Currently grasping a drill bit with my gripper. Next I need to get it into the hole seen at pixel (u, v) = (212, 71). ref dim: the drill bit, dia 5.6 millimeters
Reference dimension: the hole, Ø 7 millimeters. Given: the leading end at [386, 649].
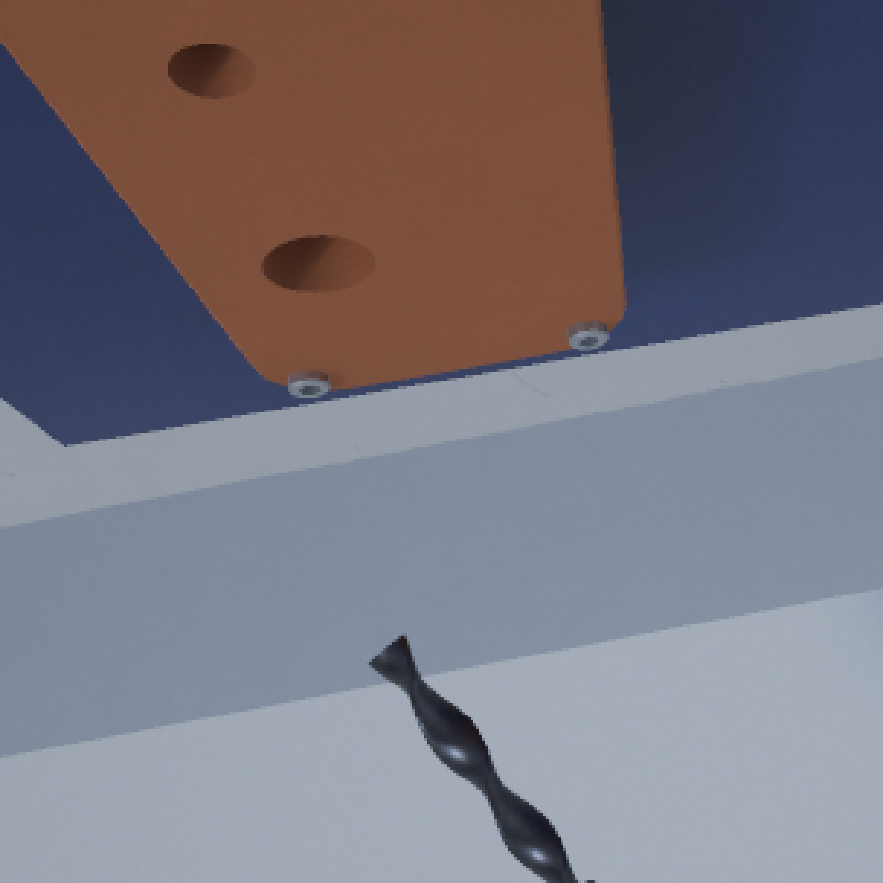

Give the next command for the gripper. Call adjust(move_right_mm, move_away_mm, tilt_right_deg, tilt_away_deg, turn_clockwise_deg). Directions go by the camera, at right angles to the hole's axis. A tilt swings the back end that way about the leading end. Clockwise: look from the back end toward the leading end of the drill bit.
adjust(-7.1, -39.7, -28, -2, 0)
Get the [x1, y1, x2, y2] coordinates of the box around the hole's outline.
[167, 43, 256, 97]
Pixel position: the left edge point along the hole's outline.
[168, 73]
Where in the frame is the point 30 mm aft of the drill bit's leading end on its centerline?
[551, 864]
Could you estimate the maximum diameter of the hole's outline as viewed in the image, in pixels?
89 px
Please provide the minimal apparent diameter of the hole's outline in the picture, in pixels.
54 px
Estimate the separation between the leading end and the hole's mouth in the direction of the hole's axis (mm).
41.5 mm
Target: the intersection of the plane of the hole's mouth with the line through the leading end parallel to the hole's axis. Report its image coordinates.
[326, 296]
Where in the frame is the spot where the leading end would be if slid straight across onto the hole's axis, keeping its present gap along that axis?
[290, 547]
